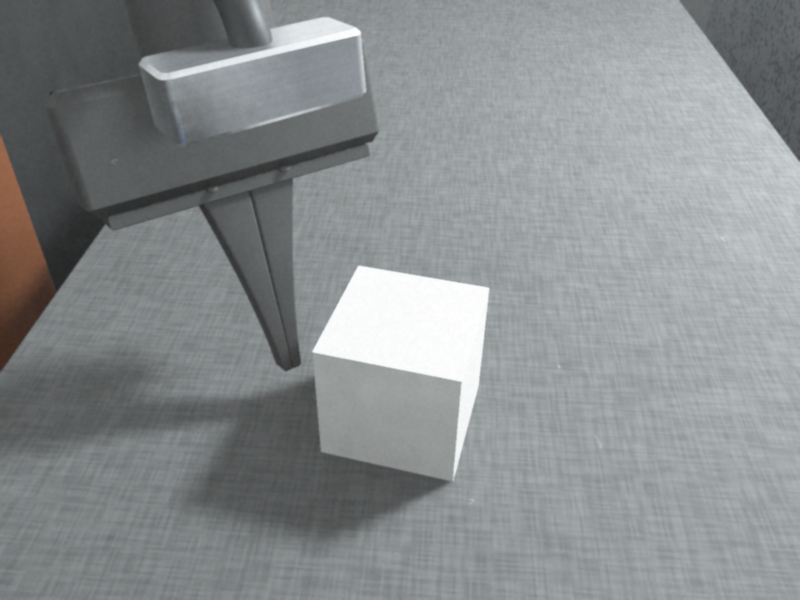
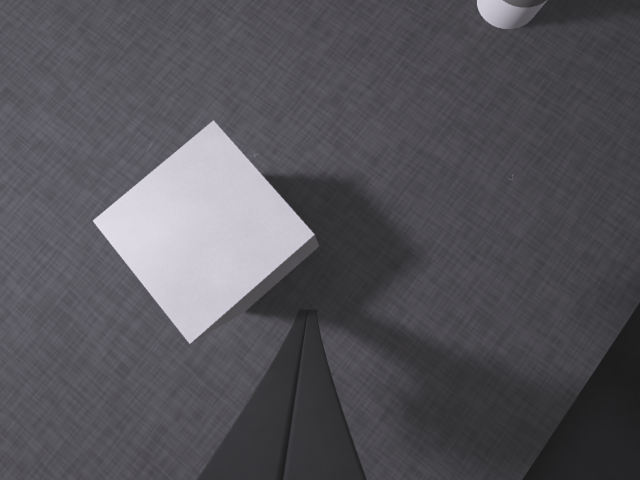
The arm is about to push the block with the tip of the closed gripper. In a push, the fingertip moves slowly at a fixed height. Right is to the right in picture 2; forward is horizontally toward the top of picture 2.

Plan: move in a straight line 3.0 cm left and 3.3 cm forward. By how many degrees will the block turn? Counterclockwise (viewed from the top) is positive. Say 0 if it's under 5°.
0

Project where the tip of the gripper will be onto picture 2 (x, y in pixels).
[254, 257]

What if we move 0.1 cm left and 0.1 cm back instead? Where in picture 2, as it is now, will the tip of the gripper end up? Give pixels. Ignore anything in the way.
[306, 319]

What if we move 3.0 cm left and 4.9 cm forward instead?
[256, 228]
